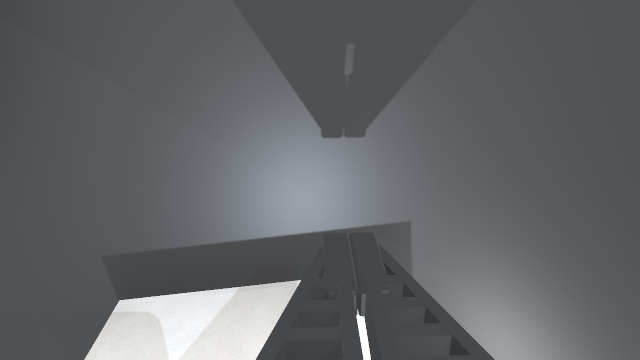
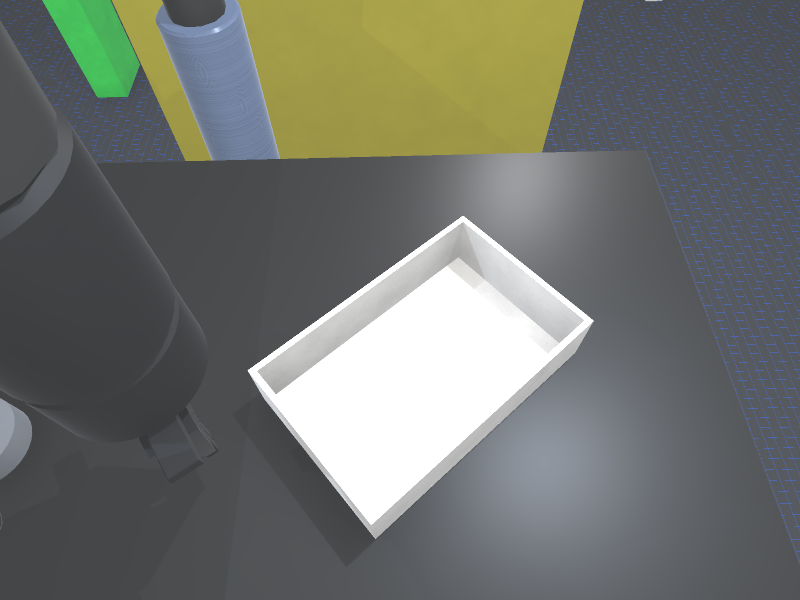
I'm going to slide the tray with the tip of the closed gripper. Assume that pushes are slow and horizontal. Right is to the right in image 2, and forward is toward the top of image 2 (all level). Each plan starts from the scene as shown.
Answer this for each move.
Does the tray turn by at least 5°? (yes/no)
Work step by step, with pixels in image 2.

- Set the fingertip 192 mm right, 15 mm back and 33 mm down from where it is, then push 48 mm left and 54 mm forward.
Center of mass: (423, 365)
Path: (535, 484) to (452, 400)
The line of the push goes through the center of mass.
That leaves almost no lever to turn it.
Answer: no

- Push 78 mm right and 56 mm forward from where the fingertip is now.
Center of mass: (423, 365)
Path: (208, 444) to (348, 355)
Looking along the push, its line passes 24 mm left of the center of mass.
Pushing on the left turns it clockwise.
Answer: yes

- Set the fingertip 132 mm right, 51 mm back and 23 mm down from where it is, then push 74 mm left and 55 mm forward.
Center of mass: (423, 365)
Path: (440, 545) to (315, 447)
Looking along the push, its line passes 85 mm left of the center of mass.
Pushing on the left turns it clockwise.
Answer: yes

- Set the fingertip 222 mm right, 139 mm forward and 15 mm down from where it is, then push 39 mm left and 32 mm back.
Center of mass: (423, 365)
Path: (554, 260) to (505, 298)
Looking along the push, its line passes 1 mm left of the center of mass.
That leaves almost no lever to turn it.
Answer: no

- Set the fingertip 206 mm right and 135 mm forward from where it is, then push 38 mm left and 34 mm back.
Center of mass: (423, 365)
Path: (536, 253) to (485, 294)
Looking along the push, its line passes 3 mm right of the center of mass.
That leaves almost no lever to turn it.
Answer: no
